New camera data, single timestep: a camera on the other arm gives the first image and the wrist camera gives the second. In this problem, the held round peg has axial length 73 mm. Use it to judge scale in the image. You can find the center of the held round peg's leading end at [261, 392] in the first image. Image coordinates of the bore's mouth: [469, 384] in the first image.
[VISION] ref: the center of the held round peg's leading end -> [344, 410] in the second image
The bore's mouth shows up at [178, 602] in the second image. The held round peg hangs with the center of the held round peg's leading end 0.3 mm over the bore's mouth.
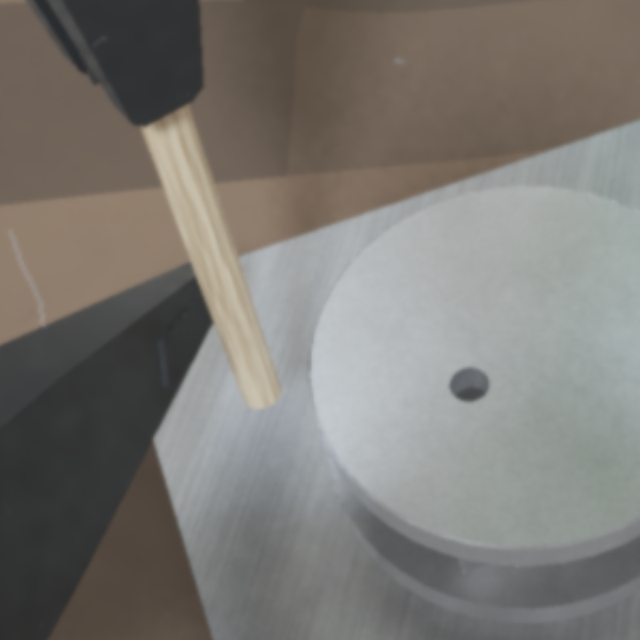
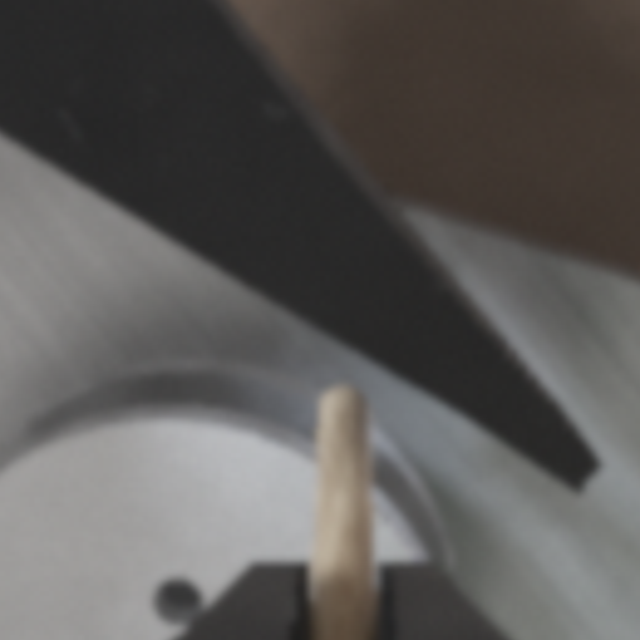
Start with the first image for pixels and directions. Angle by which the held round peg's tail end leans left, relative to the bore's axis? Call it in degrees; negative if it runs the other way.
1
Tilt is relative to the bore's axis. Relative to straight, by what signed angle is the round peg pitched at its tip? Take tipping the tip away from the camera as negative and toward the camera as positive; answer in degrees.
+4°
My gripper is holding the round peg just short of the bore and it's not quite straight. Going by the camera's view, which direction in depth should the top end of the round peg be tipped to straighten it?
Toward the camera
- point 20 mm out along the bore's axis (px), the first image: [461, 303]
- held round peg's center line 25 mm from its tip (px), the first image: [222, 280]
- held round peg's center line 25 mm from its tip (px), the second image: [344, 486]
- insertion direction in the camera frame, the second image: [0.06, -0.31, 0.95]
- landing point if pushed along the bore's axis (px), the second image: [345, 410]
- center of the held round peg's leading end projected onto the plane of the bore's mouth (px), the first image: [262, 393]
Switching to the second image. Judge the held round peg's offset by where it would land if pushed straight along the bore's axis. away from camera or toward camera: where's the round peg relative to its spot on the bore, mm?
toward camera, 27.3 mm
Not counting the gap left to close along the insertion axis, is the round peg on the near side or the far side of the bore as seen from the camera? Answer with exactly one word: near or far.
near
